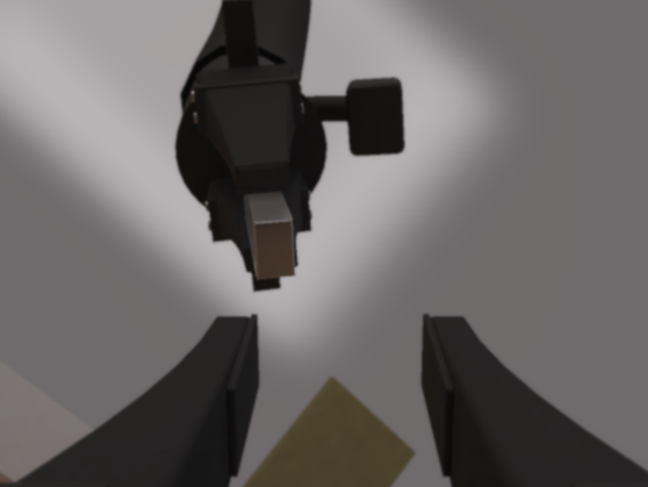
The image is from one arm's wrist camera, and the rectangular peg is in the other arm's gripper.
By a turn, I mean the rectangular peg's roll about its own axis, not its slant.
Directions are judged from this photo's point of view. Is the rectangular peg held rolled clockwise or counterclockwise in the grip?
clockwise
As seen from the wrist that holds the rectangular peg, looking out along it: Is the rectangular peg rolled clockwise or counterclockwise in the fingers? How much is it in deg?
2.4° counterclockwise
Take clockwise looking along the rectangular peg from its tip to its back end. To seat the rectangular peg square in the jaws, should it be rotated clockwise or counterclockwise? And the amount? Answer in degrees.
2.4° counterclockwise
